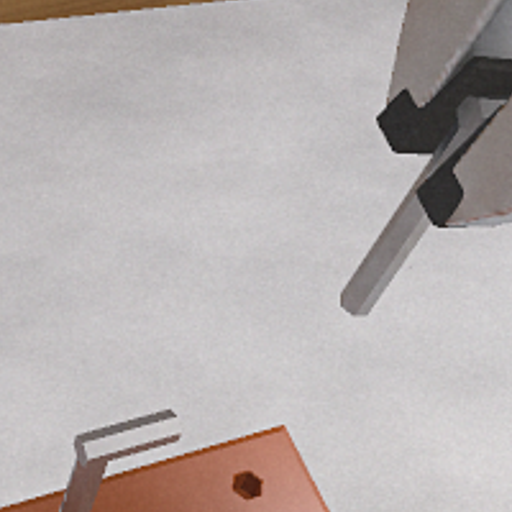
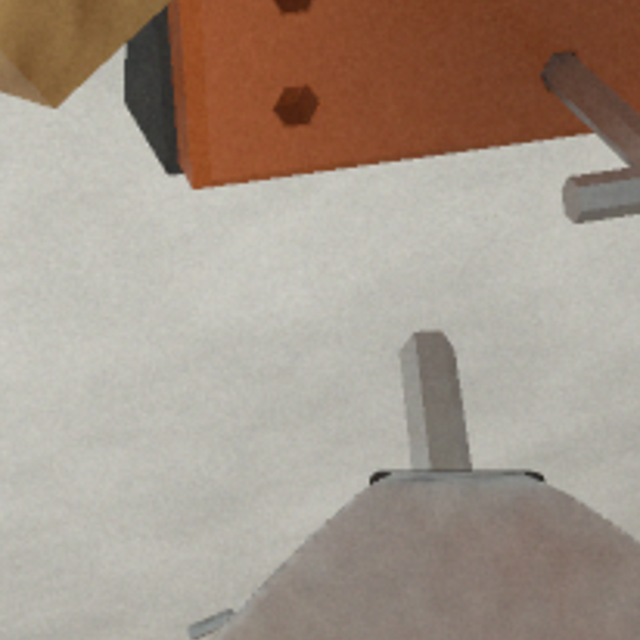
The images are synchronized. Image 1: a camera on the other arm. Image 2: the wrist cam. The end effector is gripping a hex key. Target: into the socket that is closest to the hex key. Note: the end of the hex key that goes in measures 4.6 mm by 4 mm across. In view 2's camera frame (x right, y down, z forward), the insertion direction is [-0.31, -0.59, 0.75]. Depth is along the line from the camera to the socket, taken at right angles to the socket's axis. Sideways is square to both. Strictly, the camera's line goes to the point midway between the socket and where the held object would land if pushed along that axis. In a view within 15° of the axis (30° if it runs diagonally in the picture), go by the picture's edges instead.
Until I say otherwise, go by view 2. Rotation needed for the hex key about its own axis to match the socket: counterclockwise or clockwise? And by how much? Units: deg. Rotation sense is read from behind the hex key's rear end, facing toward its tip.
0.0°
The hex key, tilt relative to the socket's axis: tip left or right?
right
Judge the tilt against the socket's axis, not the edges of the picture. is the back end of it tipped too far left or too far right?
left
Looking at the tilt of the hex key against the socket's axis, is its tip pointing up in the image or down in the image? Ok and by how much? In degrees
up, 5.5°
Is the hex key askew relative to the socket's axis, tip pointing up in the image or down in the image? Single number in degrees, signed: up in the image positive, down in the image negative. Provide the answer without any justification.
+5.5
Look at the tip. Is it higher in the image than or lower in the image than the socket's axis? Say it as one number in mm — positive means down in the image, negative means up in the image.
+0.1
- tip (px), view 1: (352, 306)
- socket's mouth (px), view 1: (247, 485)
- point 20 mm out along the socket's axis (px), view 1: (280, 419)
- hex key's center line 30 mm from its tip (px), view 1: (467, 137)
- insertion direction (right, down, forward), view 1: [-0.26, 0.47, 0.84]
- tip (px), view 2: (426, 348)
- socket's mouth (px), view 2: (297, 107)
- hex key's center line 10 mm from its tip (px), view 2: (436, 430)
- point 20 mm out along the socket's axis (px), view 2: (353, 190)
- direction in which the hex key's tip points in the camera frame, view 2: [-0.04, -0.69, 0.72]
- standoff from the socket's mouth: 48.0 mm
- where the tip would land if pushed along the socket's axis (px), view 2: (273, 110)
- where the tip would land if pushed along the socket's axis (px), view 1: (262, 480)
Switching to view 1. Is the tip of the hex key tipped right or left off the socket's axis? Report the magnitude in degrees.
left, 5.6°
